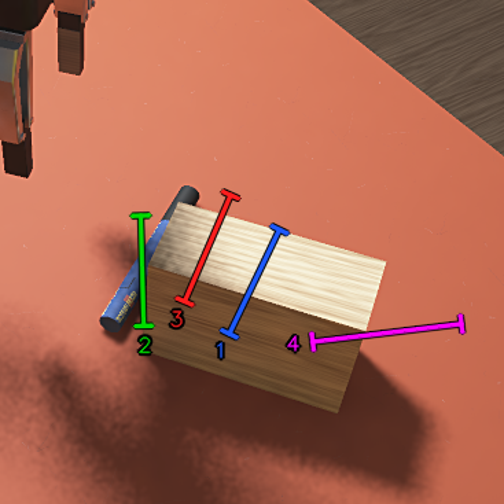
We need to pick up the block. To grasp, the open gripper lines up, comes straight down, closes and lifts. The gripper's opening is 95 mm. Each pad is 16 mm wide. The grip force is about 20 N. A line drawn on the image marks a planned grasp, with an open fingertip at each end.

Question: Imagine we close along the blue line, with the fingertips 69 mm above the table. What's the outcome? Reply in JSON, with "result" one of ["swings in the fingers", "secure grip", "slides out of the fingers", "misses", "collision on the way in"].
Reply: {"result": "secure grip"}
